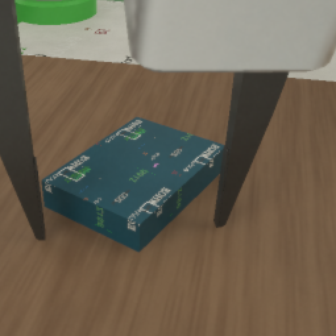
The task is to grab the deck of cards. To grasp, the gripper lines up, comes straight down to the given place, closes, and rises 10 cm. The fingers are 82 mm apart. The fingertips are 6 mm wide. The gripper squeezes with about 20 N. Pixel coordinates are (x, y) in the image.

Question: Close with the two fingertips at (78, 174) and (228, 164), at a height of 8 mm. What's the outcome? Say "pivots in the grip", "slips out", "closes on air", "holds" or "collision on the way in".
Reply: collision on the way in
